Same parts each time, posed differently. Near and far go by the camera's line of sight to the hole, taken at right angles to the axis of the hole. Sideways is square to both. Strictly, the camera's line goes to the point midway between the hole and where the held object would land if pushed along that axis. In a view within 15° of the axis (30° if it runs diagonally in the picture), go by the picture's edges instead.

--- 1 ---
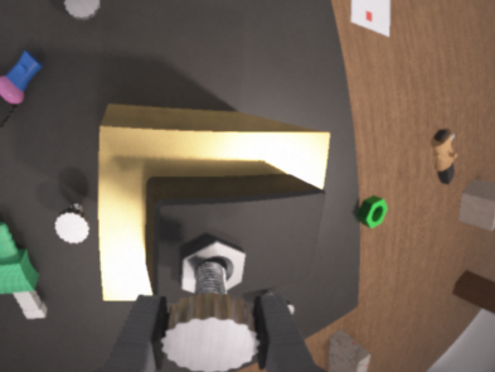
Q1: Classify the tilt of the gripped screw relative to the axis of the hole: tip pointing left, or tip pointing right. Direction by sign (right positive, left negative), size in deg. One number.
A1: 16
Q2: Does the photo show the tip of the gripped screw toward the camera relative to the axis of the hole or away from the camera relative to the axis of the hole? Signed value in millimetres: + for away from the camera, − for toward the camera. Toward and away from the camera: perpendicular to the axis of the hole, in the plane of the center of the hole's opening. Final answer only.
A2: -2.0
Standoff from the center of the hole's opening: 1.5 mm

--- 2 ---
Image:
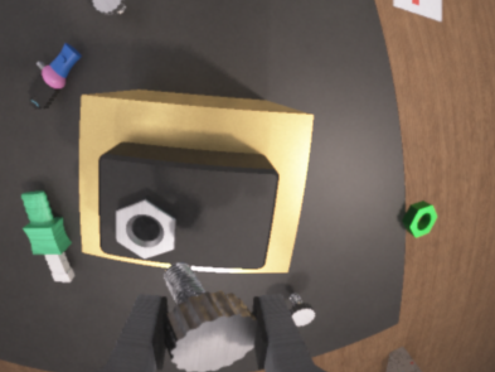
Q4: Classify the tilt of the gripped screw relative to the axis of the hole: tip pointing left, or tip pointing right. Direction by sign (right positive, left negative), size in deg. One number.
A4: -21
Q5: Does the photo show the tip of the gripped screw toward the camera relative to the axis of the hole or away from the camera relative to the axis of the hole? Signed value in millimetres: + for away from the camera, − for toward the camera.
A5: 4.8
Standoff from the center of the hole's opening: 13.2 mm

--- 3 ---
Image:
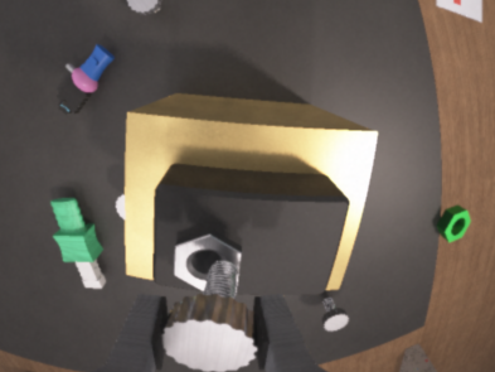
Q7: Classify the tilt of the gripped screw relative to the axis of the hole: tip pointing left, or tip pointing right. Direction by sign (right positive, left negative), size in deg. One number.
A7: 5
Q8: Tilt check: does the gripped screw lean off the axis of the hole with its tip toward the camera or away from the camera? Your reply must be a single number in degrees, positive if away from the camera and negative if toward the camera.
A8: -2
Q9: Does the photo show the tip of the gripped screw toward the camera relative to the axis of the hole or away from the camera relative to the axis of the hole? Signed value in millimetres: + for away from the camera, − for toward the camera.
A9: 0.5
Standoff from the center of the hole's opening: 1.6 mm
